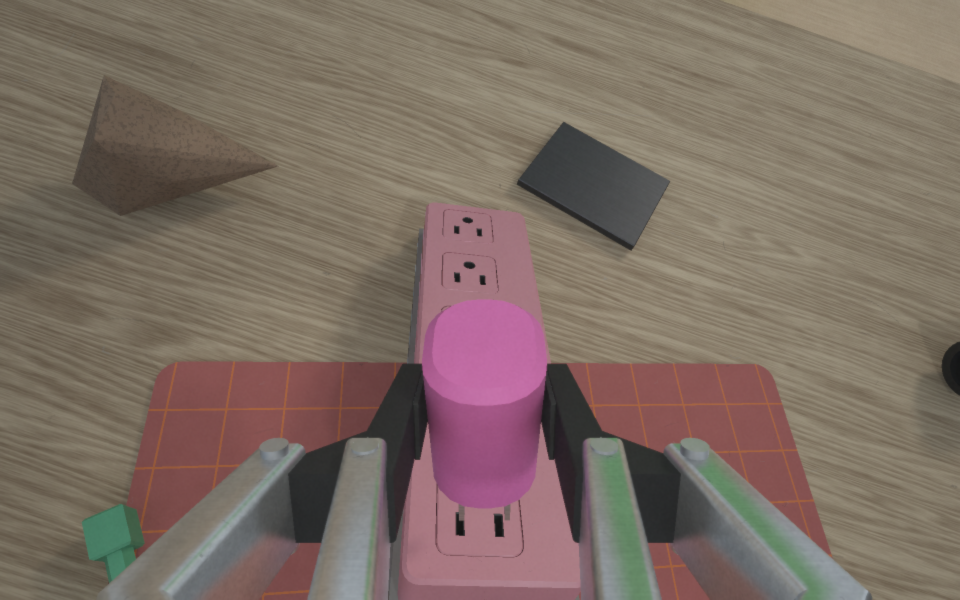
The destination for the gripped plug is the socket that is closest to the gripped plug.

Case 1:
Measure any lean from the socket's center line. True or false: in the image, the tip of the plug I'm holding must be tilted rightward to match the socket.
False
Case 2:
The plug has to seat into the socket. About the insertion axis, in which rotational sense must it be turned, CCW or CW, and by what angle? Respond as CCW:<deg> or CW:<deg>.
CCW:2.7
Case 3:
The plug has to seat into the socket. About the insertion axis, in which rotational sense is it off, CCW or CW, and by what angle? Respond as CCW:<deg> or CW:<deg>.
CW:2.7
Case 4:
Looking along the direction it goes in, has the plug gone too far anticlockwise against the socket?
No
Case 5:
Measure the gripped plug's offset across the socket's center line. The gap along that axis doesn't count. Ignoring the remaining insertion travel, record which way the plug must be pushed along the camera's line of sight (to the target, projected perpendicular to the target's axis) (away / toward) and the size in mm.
Away, 7.2 mm
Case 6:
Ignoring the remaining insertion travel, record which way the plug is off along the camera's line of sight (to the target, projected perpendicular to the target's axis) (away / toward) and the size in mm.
Toward, 7.2 mm
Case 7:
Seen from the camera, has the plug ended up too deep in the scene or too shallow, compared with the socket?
Too shallow
